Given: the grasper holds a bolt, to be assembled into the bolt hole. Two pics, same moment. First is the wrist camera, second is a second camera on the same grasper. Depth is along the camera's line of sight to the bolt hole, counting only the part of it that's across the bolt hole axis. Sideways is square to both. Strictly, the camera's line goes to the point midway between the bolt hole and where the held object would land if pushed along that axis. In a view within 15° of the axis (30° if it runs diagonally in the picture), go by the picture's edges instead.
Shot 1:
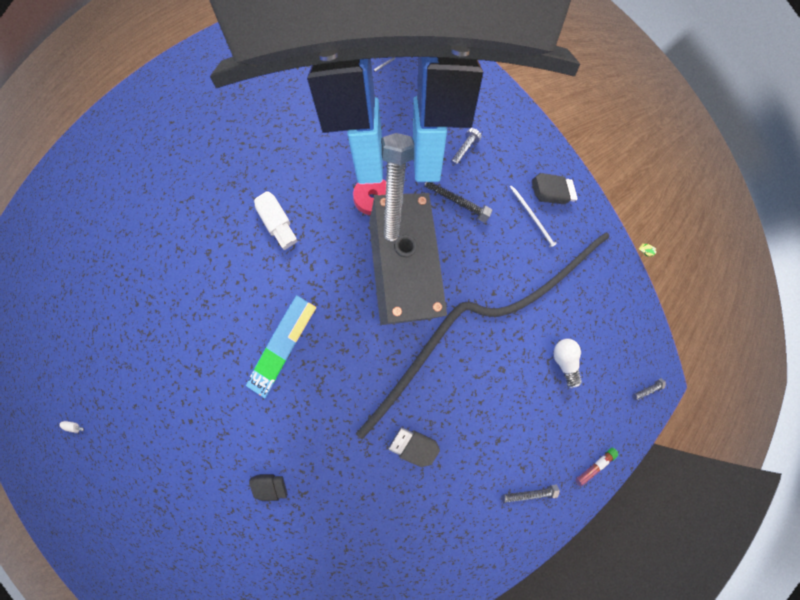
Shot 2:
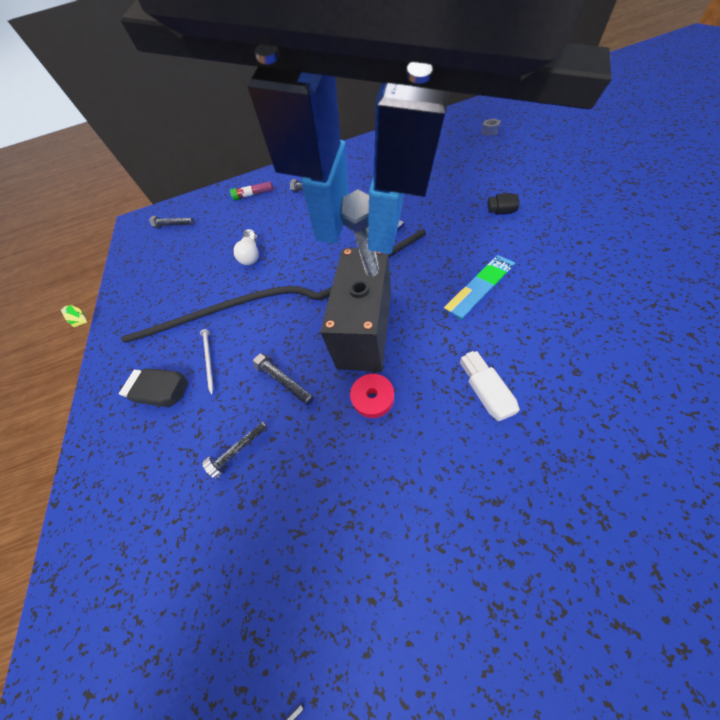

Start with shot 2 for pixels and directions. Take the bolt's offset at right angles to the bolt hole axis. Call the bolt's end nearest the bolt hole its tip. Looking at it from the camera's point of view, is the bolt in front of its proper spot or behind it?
front
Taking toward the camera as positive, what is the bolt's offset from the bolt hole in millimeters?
4.1 mm
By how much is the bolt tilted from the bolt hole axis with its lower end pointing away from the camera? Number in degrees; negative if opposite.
23
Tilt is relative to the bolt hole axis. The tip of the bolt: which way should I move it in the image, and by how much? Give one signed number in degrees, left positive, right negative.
4°
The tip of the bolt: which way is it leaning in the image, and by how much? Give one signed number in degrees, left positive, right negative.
-4°
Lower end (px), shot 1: [391, 235]
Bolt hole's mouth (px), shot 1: [406, 245]
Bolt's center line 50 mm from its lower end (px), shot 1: [397, 154]
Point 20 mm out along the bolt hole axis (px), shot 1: [413, 233]
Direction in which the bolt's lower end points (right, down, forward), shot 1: [-0.07, 0.49, 0.87]
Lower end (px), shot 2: [372, 270]
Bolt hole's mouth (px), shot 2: [358, 287]
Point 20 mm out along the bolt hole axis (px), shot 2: [354, 261]
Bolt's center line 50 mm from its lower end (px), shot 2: [358, 216]
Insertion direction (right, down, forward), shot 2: [0.14, 0.50, 0.85]
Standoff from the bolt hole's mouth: 14.6 mm
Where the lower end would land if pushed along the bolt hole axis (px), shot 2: [374, 288]
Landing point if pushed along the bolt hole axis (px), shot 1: [387, 243]
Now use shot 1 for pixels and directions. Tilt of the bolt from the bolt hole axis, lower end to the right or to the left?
Right
